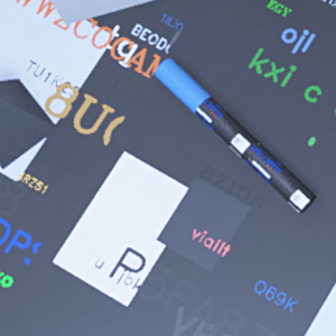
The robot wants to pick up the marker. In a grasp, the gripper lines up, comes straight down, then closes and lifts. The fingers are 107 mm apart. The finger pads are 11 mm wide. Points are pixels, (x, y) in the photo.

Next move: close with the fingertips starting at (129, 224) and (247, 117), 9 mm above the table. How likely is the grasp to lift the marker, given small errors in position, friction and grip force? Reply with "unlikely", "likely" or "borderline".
borderline
